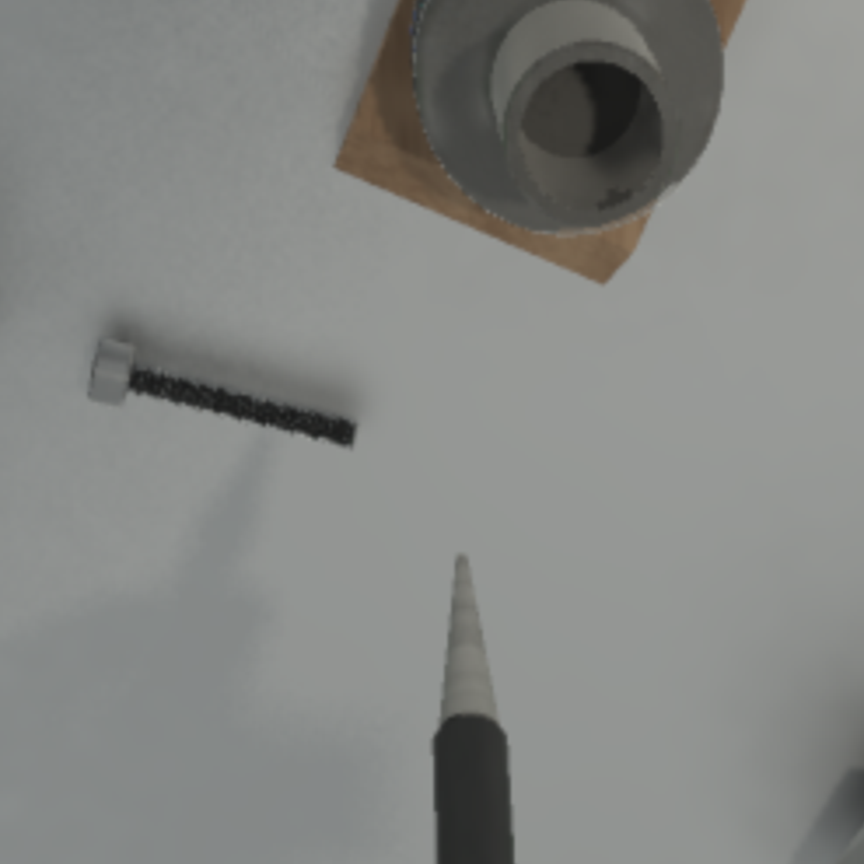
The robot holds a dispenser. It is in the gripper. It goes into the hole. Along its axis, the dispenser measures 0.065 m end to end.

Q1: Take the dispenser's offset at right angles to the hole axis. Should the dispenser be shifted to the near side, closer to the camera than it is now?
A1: Yes
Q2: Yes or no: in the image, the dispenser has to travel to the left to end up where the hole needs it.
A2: No
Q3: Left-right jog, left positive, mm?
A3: -18.7 mm
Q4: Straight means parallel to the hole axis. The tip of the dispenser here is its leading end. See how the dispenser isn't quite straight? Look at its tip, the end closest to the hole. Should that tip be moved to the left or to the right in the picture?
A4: Left
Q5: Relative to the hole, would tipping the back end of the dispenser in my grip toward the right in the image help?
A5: Yes
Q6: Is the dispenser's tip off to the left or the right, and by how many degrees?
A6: The right, 4°
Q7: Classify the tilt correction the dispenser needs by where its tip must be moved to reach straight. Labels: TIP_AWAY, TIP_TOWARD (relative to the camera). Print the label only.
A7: TIP_AWAY
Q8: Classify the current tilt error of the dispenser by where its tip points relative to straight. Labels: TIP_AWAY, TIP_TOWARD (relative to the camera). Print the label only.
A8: TIP_TOWARD
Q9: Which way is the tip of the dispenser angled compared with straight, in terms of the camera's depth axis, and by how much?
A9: Toward the camera, 21°
